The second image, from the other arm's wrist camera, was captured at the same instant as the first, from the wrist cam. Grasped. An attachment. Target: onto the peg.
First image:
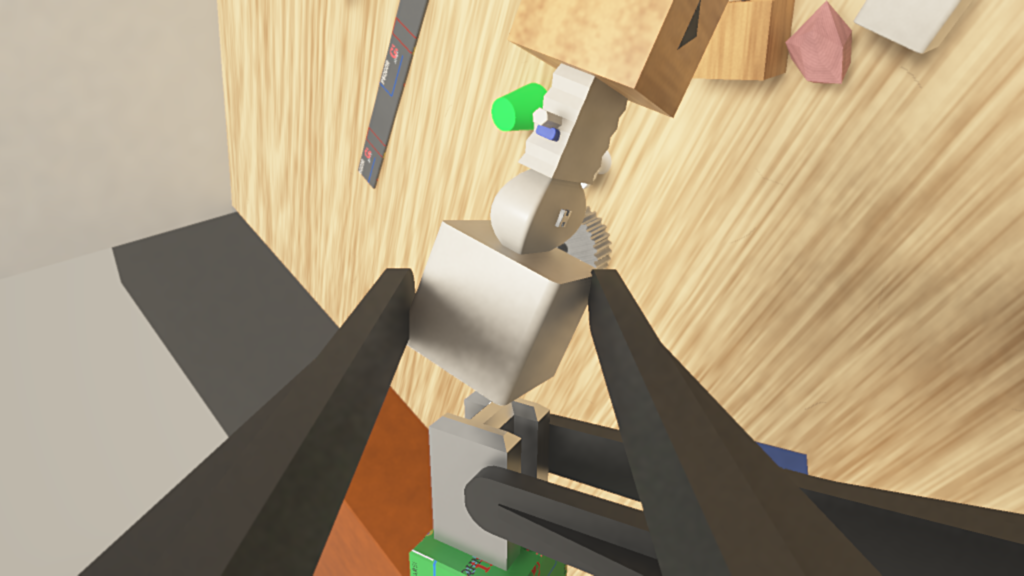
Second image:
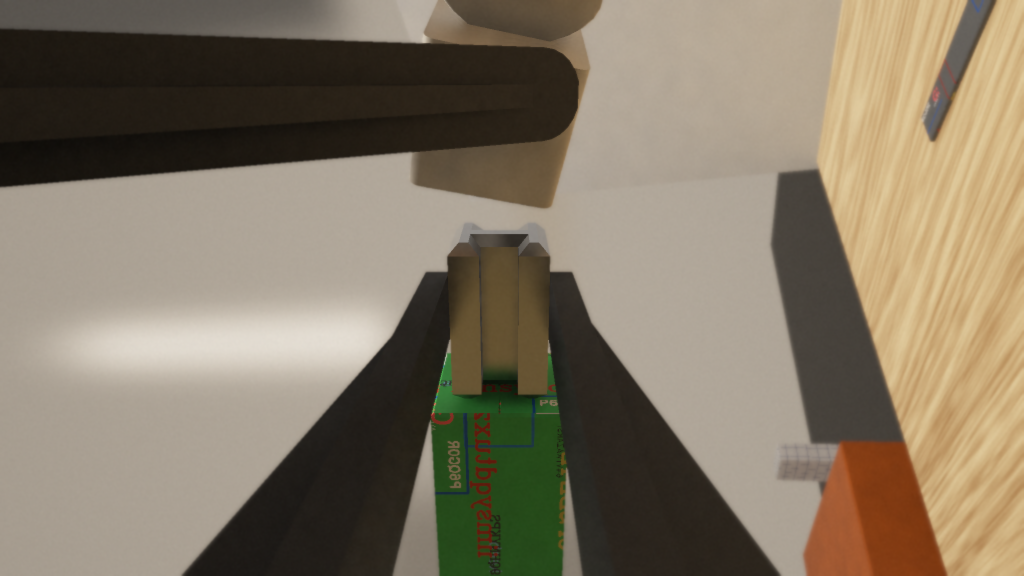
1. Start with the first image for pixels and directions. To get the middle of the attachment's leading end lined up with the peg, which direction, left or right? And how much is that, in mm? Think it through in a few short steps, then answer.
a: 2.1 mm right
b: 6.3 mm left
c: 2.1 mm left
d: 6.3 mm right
Leading end at [480, 357], peg at [491, 409]
Gap along the axis ≈ 12.8 mm
Pushed straight on, it lands at [481, 414]
Its miss has a component of 10.0 px left
Scale that way ≈ 4.8 px/mm
Offset = 10.0 / 4.8 = 2.1 mm
So: a

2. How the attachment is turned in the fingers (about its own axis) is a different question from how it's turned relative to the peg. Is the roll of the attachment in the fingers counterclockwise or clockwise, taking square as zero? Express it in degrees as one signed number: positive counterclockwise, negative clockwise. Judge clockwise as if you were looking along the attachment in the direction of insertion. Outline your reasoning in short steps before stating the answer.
Across its leading end, its midline runs from [432, 327] to [531, 390]
Square in the fingers, that would run from [421, 336] to [538, 379]
So it's rolled about 28° clockwise
So: -28

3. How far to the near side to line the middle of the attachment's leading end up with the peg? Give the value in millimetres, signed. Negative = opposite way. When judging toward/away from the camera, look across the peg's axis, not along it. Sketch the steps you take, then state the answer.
The first image: leading end at [480, 357], peg at [491, 409]
The second image: leading end at [484, 164], peg at [499, 231]
Let g be the gap along the axis, d the offset away from the first image's camera, and s the offset to the right in the first image
s ≈ -2.1 mm
In the first image it looks 10.1 mm out along the axis: 0.86 g + 0.51 d = 10.1
In the second image it looks -2.7 mm across the axis (right is positive): 0.85 d + 0.52 s = -2.7
Solving: g = 12.9 mm, d = -1.9 mm
So: -1.9

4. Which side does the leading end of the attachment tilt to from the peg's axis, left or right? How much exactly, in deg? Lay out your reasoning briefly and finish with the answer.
Leading end at [480, 357]
50 mm back along its center line: [582, 116]
If it were straight, that would be at [476, 94]
The difference has a component of 106.2 px right
At about 5.73 px/mm, that's 106.2 / 5.73 = 18.5 mm
Its rear end leans asin(18.5 / 50) = 22° that way, so its leading end points left
So: Left, 22°

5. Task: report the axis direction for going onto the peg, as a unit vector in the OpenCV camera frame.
[0.00, 0.95, 0.32]

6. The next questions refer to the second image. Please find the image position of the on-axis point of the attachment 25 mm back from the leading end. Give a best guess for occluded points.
[510, 25]

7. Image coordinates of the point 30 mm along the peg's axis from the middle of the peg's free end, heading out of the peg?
[498, 65]

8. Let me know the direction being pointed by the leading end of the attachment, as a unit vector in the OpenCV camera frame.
[-0.19, 0.76, 0.62]

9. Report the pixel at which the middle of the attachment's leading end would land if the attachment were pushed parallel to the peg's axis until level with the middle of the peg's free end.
[485, 230]

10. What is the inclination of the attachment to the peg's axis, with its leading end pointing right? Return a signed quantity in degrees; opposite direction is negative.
-11

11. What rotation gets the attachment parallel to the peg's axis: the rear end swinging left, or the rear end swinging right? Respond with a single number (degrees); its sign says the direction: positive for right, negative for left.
-11
